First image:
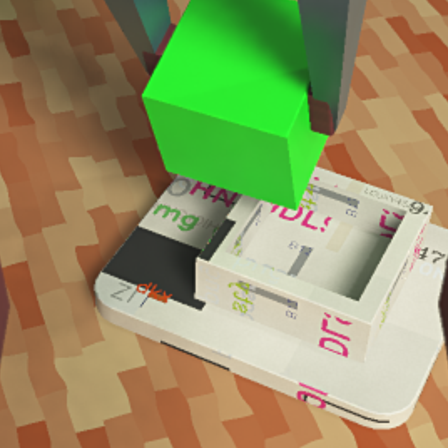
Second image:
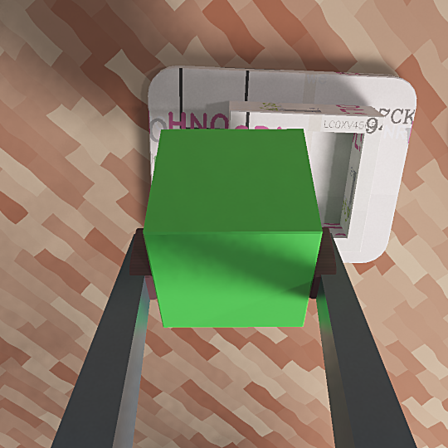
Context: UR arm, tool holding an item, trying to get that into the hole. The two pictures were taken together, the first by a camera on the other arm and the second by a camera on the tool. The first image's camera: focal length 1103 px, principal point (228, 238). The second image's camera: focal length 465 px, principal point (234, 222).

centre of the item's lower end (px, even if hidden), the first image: (256, 133)
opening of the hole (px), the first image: (318, 230)
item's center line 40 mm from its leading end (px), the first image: (243, 59)
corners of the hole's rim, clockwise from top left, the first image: (282, 168), (407, 211), (358, 301), (224, 251)
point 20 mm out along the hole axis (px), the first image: (324, 183)
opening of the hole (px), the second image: (299, 186)
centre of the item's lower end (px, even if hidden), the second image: (232, 181)
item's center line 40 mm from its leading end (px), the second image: (232, 276)
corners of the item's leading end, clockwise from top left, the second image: (162, 129), (301, 129), (289, 224), (175, 225)
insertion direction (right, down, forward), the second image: [-0.02, -0.43, 0.90]
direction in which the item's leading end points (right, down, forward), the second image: [-0.01, -0.72, 0.69]
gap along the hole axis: 22.1 mm
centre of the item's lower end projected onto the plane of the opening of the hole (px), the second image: (231, 161)
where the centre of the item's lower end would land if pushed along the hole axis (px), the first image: (252, 186)
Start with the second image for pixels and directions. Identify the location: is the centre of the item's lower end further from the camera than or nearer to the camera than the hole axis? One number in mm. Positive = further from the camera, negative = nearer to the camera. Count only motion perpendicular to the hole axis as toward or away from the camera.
-16.7
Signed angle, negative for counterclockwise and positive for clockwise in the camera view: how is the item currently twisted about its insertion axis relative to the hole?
-3°
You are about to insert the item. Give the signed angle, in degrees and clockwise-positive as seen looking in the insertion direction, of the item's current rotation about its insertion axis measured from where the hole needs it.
-3°
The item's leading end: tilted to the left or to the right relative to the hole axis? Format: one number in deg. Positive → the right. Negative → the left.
6
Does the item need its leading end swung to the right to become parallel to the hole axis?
no
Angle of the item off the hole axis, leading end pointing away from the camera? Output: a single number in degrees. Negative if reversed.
-20
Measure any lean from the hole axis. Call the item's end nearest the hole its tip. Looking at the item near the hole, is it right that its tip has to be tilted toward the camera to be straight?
No
